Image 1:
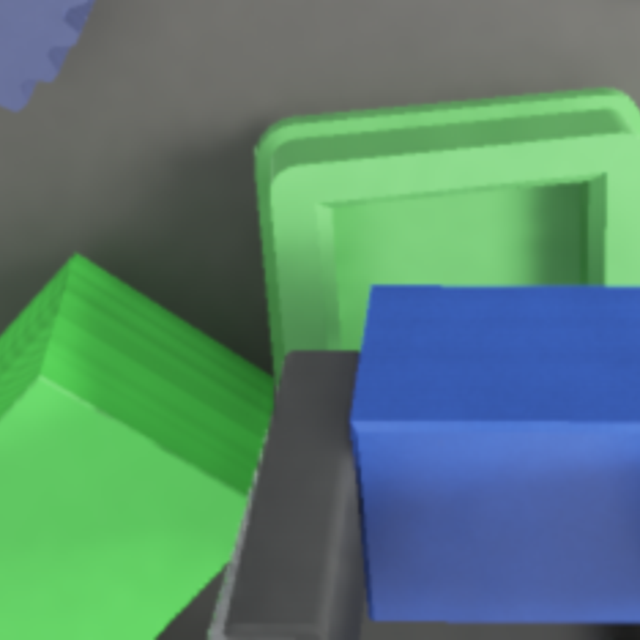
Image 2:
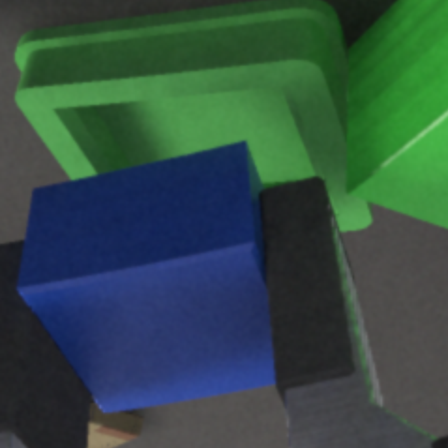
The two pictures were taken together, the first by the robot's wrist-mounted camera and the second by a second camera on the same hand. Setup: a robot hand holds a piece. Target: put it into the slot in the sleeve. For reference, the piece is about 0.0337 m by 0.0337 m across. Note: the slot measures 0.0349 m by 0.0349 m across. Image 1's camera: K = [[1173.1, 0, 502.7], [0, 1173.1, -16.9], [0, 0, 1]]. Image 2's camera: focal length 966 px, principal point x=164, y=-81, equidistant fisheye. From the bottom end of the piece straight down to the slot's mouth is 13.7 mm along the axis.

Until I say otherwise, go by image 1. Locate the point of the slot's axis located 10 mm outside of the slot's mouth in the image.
x=481, y=358

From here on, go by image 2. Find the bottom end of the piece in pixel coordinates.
x=171, y=234

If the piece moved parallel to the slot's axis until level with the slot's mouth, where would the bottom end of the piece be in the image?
x=182, y=164

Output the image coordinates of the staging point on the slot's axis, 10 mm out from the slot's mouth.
x=195, y=217

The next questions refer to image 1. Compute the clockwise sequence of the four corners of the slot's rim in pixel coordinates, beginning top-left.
x=332, y=215, x=592, y=187, x=591, y=403, x=348, y=437

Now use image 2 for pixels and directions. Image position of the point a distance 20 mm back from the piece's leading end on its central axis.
x=171, y=333

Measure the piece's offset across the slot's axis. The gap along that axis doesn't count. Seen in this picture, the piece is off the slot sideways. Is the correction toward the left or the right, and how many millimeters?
Toward the right, 3.5 mm

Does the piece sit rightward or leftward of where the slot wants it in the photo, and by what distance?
Leftward, 3.5 mm

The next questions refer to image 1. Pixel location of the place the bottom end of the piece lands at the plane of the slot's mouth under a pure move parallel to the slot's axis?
x=492, y=319

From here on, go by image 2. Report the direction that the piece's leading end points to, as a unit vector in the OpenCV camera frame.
[0.01, -0.48, 0.88]

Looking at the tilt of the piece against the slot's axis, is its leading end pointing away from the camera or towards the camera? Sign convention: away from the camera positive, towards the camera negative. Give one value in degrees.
14

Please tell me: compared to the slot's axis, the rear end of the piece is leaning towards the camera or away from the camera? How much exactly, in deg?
towards, 14°

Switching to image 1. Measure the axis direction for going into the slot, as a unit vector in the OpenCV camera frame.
[-0.19, -0.30, 0.93]

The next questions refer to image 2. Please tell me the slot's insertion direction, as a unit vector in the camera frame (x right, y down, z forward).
[0.14, -0.67, 0.73]

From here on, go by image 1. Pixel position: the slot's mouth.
x=468, y=314

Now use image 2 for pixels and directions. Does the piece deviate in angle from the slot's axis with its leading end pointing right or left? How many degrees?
left, 6°

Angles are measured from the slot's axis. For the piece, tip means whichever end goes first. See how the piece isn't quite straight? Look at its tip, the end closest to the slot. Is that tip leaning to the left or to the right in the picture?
Left

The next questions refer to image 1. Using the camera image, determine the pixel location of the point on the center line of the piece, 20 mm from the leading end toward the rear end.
x=511, y=520

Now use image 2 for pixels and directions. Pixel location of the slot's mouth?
x=202, y=166

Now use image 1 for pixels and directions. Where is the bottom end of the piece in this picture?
x=511, y=381

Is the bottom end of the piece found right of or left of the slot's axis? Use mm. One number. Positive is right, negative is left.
2.9

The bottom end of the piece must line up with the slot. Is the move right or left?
left
